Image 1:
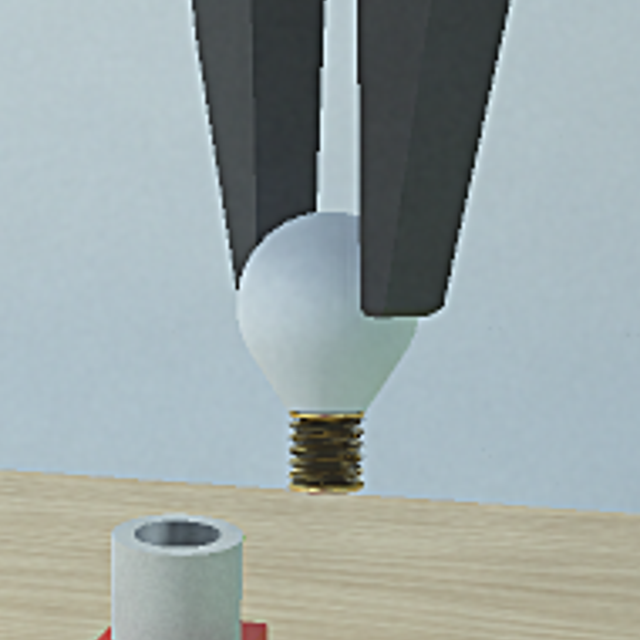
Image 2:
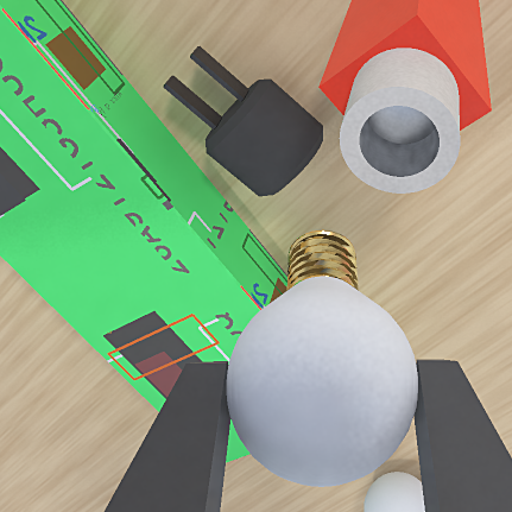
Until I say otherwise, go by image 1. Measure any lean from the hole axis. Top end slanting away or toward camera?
away
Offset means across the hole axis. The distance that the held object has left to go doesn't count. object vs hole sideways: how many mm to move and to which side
22 mm, left
